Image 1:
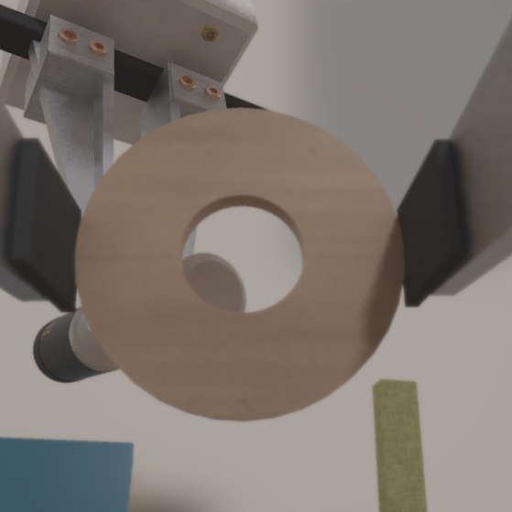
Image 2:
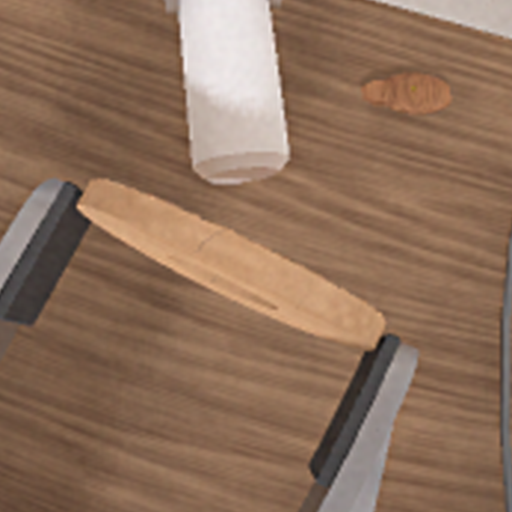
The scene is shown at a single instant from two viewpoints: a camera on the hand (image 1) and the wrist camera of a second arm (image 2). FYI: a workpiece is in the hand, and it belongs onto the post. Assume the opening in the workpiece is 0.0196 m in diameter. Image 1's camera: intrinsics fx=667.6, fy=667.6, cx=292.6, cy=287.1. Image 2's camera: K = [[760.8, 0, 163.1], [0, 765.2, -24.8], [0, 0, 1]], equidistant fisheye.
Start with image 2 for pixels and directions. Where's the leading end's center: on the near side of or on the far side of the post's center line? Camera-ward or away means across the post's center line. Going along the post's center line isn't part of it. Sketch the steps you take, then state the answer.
Image 2: leading end at (235, 257), post at (242, 175)
Image 1: leading end at (242, 261), post at (214, 293)
Let g be the gap along the axis, d the offset away from image 2's camera, and s the offset to the right in image 2
s ≈ -2.4 mm
In image 2 it looks 12.9 mm out along the axis: 0.98 g + 0.19 d = 12.9
In image 1 it looks -3.1 mm across the axis (down is positive): 0.89 d + 0.45 s = -3.1
Solving: g = 13.6 mm, d = -2.3 mm
Answer: near side
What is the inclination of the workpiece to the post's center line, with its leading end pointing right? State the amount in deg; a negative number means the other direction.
32
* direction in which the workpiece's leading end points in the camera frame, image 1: [-0.07, 0.29, 0.96]
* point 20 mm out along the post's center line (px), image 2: (254, 296)
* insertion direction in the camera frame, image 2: [-0.07, -0.89, 0.44]
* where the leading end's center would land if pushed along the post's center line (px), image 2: (227, 174)
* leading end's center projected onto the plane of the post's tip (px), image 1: (203, 278)
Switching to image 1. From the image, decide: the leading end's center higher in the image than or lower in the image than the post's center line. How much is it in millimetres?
3.1 mm higher
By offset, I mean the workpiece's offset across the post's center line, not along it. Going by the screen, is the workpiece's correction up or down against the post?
The correction is down on the screen.
